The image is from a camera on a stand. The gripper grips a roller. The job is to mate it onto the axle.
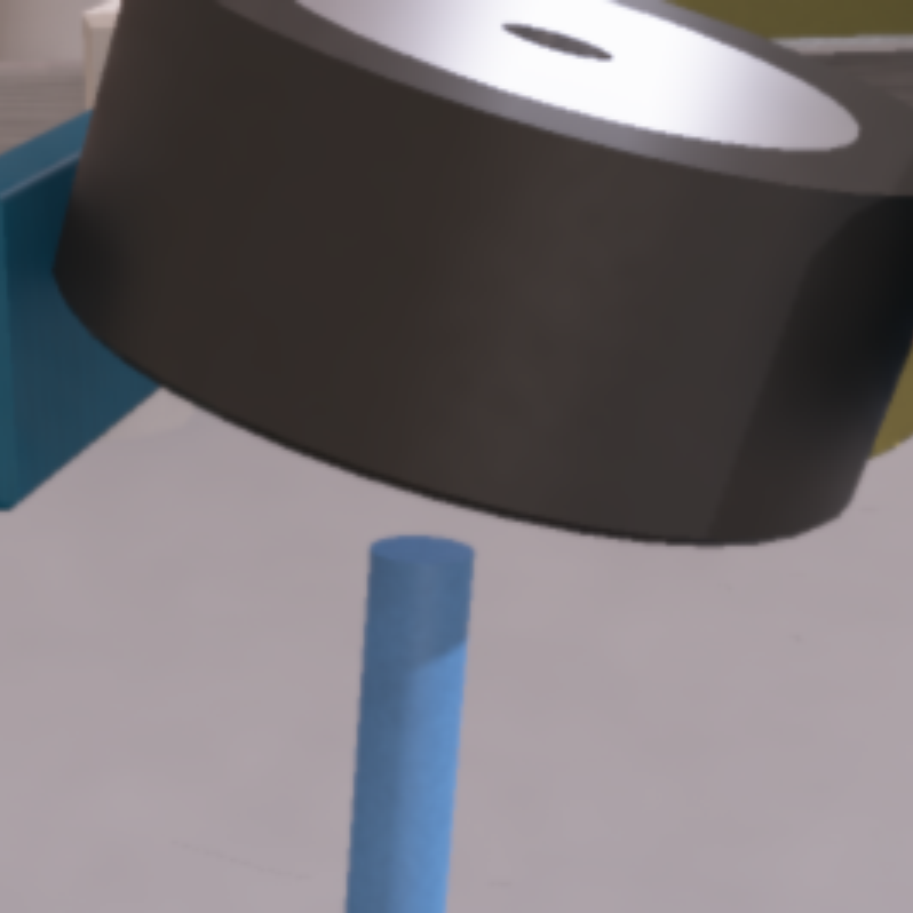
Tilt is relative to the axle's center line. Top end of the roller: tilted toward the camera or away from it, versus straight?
Toward
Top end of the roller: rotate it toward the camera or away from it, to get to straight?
Away
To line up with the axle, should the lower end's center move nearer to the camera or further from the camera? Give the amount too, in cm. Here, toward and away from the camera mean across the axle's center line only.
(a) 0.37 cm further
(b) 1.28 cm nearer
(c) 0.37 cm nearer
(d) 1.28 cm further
a
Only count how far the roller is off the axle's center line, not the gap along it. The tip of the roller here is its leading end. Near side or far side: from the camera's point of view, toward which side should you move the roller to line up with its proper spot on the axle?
Far side
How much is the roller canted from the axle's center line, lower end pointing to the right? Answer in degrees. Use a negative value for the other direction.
-13
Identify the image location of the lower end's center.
(447, 378)
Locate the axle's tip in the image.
(422, 549)
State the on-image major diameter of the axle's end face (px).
104
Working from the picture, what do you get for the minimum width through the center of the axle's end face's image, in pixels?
28
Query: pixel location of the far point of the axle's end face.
(423, 535)
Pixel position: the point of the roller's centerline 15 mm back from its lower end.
(528, 130)
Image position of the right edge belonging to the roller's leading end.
(846, 491)
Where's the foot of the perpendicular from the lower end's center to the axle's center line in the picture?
(436, 364)
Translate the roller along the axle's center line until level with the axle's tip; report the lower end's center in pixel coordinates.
(433, 566)
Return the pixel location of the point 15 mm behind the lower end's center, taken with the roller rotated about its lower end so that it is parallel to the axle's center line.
(467, 118)
